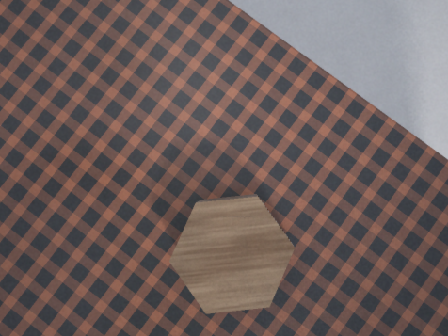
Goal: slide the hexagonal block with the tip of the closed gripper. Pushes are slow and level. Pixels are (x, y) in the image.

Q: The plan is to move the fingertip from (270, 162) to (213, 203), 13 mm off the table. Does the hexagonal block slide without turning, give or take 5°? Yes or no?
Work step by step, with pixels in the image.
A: In the image, it goes mostly left.
The center of mass is at (233, 249).
The push's line passes above the center of mass.
Pushing left, above the center of mass, turns it counterclockwise.
Answer: No
